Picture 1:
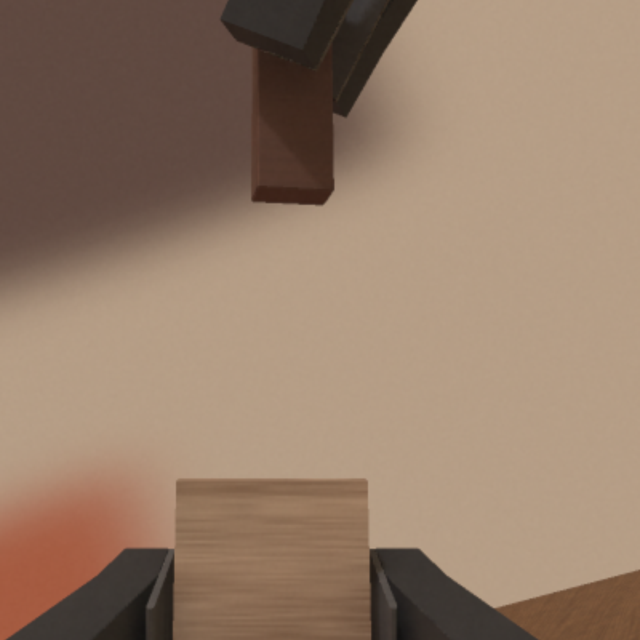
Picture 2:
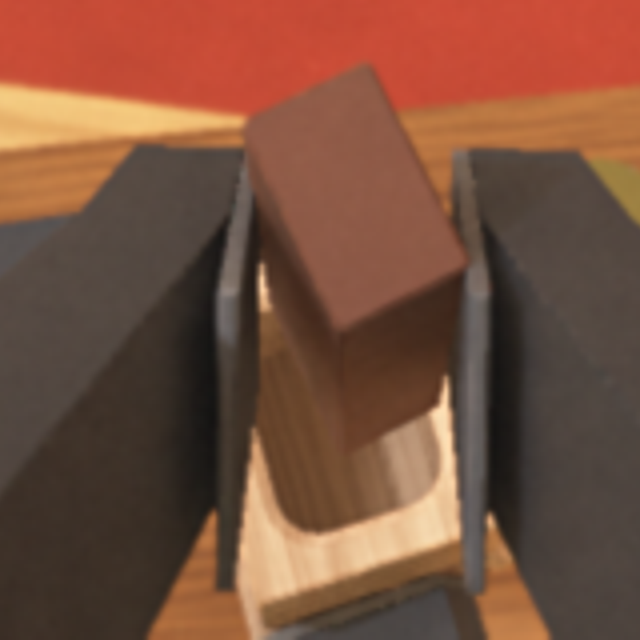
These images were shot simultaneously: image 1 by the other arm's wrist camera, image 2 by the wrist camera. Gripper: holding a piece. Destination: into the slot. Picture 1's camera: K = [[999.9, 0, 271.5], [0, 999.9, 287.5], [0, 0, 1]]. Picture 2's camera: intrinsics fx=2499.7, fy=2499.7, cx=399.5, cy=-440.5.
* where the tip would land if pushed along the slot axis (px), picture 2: [351, 441]

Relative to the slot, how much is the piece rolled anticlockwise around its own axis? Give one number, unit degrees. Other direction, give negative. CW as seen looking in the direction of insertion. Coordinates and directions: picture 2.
9

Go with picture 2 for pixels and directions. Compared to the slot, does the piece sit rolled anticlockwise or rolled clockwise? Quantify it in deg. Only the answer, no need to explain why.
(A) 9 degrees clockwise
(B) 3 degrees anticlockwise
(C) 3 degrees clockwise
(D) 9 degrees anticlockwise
D
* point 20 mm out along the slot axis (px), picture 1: [271, 366]

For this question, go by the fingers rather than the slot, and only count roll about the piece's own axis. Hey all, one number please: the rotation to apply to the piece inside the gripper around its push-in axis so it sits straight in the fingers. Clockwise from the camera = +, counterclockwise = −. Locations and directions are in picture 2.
27°
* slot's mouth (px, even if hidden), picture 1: [271, 481]
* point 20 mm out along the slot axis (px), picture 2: [337, 370]
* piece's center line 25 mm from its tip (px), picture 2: [353, 287]
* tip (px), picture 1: [292, 197]
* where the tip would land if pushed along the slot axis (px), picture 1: [293, 481]
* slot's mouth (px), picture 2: [338, 404]

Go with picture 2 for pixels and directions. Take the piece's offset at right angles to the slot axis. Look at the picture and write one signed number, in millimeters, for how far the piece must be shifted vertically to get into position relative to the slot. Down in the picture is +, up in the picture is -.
-3.5 mm

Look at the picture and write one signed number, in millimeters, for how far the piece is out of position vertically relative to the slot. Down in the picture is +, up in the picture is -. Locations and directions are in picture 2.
+3.5 mm
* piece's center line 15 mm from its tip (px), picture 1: [291, 121]

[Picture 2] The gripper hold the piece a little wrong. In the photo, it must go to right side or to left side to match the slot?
Left side
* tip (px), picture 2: [352, 348]
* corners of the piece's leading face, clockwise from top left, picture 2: [263, 292], [364, 242], [443, 405], [341, 459]

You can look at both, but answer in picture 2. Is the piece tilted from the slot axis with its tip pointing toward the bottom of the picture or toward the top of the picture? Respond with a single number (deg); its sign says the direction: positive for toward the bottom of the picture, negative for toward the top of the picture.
0

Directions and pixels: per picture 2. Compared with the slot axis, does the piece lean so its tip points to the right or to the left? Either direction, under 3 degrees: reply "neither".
neither
